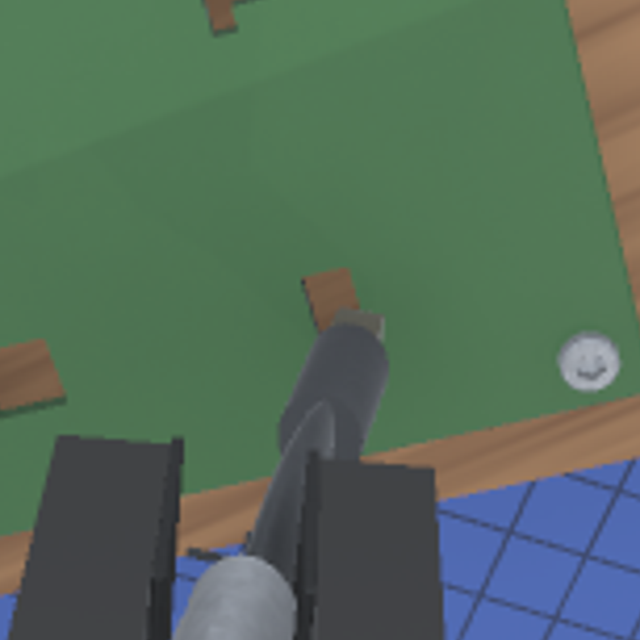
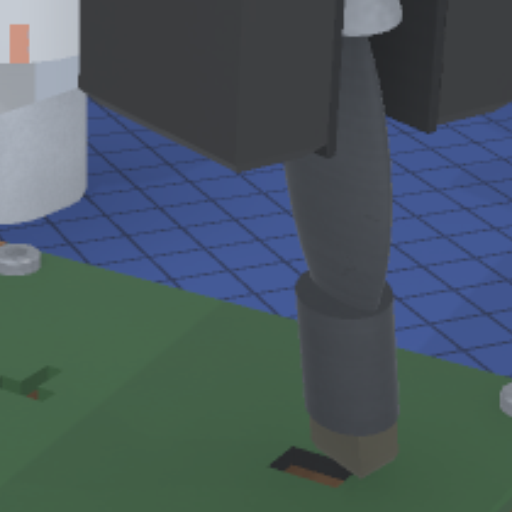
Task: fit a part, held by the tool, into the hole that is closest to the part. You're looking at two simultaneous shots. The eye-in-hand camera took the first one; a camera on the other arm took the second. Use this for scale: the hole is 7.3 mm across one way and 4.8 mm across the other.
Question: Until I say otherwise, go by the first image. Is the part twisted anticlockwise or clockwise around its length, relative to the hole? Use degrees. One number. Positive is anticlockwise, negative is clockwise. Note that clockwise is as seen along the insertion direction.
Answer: -21
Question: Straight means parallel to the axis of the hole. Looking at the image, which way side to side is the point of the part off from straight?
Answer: Right
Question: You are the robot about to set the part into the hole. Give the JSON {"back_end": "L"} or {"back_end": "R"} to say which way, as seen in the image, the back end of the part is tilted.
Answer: {"back_end": "L"}
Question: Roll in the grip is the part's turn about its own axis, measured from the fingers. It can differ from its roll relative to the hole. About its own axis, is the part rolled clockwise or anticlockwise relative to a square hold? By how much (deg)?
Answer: 0°
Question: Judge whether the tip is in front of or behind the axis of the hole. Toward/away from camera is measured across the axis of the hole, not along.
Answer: Behind
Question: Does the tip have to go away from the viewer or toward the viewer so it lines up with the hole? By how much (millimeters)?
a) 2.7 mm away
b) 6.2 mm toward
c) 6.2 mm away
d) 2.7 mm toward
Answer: d
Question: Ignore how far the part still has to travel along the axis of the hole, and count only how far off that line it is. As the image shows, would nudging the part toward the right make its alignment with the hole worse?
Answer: Yes
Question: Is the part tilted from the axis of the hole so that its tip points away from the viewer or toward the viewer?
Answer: Toward
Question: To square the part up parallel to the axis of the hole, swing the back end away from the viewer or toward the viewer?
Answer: Toward
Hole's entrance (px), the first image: (333, 305)
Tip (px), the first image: (359, 338)
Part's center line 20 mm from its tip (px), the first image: (315, 451)
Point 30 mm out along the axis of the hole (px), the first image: (328, 466)
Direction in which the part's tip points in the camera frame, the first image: [0.24, -0.51, 0.82]
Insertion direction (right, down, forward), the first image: [0.06, -0.48, 0.88]
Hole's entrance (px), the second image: (314, 466)
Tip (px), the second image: (355, 454)
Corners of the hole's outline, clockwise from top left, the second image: (267, 466), (292, 446), (360, 466), (336, 488)
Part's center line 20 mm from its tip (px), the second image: (342, 273)
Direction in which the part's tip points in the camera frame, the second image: [0.09, 0.88, 0.47]
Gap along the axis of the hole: 1.5 mm
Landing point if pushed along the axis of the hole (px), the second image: (354, 468)
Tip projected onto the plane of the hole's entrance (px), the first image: (359, 330)
